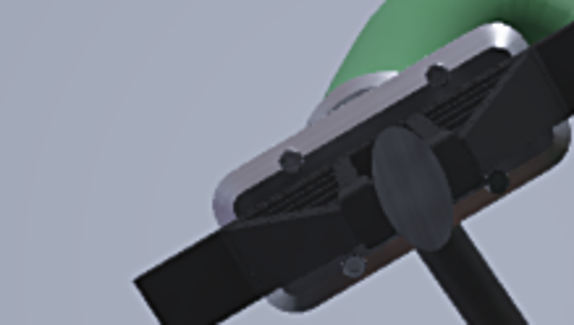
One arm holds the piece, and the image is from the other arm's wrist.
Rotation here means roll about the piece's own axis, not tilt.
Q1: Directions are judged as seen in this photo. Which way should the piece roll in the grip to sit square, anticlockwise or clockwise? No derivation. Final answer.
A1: anticlockwise
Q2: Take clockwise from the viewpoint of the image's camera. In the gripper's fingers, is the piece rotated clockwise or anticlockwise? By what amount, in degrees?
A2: clockwise, 8°
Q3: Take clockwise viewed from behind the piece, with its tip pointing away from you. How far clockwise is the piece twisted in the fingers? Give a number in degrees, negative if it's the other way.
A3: -8
